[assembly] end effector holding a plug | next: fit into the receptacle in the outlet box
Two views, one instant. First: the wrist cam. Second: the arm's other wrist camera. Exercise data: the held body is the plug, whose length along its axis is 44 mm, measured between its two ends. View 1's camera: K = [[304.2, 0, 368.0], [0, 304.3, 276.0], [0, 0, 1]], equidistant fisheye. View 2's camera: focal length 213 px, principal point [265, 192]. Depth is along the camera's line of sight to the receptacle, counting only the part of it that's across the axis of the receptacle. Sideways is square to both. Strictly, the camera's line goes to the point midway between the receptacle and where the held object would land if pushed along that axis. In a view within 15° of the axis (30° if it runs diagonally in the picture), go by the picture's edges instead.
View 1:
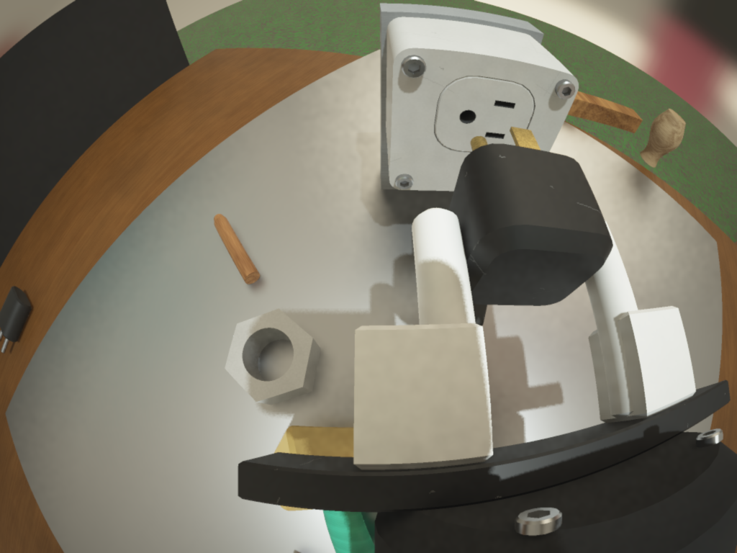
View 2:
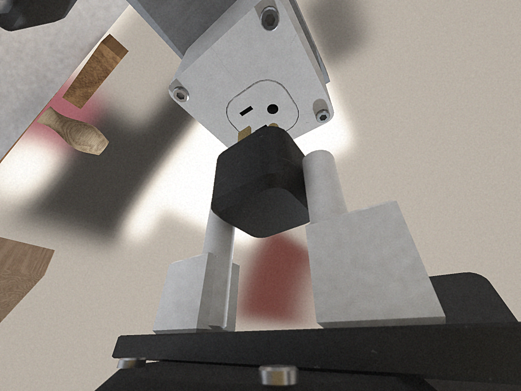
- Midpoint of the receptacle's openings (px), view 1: [485, 118]
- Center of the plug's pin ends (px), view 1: [497, 143]
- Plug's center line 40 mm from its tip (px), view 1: [531, 266]
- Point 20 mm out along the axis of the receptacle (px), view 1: [503, 159]
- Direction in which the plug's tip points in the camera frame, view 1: [0.06, -0.89, 0.45]
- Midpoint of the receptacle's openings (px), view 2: [262, 115]
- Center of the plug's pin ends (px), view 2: [262, 133]
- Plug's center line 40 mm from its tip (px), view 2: [266, 207]
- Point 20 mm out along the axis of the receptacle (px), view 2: [262, 143]
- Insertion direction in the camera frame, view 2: [0.00, -0.82, 0.58]
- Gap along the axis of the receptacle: 13.3 mm
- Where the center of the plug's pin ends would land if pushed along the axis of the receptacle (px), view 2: [262, 115]
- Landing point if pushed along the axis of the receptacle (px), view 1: [485, 118]

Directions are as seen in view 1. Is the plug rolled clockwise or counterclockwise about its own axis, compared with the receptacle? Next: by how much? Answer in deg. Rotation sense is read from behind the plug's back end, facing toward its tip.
0 degrees

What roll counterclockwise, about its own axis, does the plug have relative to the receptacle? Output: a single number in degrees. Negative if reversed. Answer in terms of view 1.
0

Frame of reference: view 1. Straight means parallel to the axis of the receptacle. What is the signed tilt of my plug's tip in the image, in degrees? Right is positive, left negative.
3°

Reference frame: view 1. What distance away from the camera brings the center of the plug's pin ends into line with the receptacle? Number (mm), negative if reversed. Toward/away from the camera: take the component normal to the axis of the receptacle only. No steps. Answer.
+0.1
